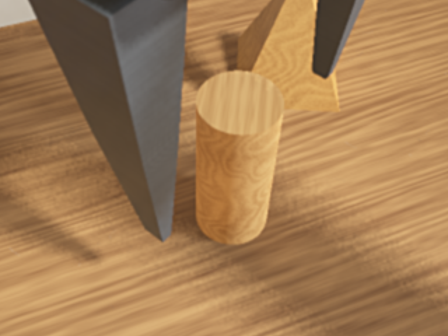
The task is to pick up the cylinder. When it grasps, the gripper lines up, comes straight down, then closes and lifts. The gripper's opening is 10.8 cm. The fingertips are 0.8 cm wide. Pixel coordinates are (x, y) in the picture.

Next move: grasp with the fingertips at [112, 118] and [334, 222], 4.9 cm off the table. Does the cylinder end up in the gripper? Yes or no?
Yes
